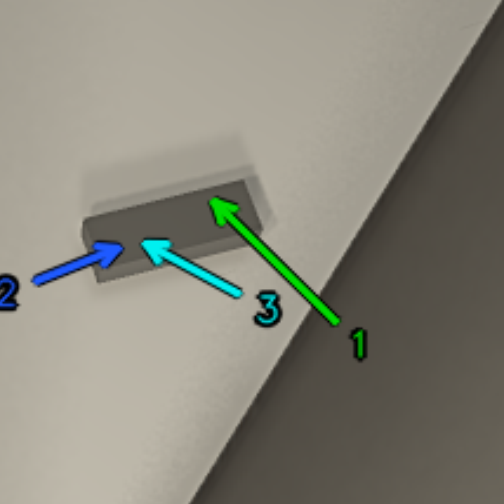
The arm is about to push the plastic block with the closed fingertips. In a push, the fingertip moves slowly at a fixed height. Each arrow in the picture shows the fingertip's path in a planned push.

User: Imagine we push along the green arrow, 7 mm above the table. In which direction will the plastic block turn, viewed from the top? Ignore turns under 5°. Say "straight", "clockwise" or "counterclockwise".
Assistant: counterclockwise
